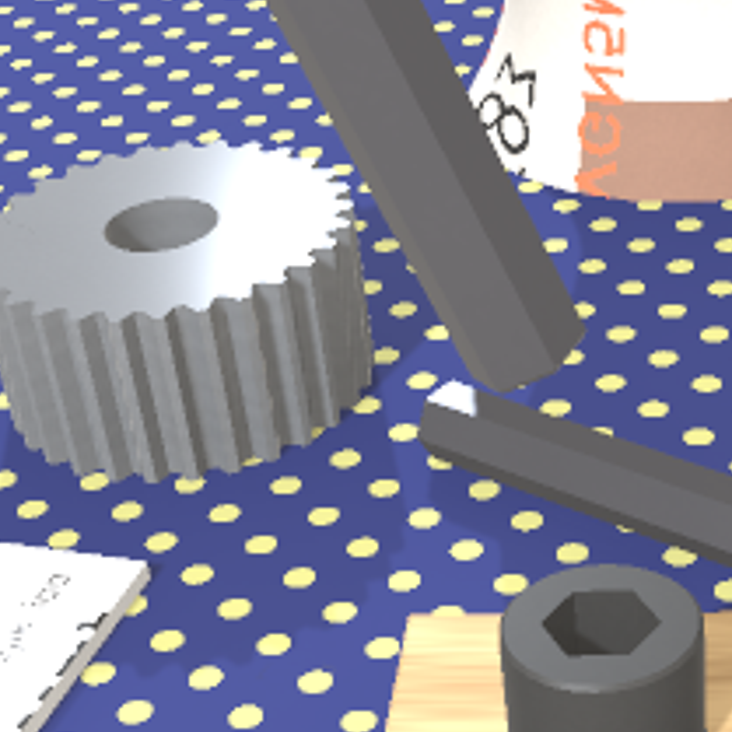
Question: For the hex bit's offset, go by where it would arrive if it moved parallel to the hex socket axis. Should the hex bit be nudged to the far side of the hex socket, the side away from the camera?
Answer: Yes
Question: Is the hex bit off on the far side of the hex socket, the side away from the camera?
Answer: No
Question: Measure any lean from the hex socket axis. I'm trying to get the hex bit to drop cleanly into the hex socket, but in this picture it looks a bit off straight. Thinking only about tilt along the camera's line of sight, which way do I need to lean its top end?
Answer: Toward the camera
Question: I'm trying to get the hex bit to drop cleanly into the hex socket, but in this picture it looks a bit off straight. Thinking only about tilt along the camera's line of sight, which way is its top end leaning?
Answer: Away from the camera
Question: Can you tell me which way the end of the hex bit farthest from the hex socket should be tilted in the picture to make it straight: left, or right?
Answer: Right
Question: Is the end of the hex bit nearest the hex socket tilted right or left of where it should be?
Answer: right
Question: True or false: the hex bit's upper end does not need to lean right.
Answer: false
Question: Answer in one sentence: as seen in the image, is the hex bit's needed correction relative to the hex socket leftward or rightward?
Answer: Its needed correction is rightward.
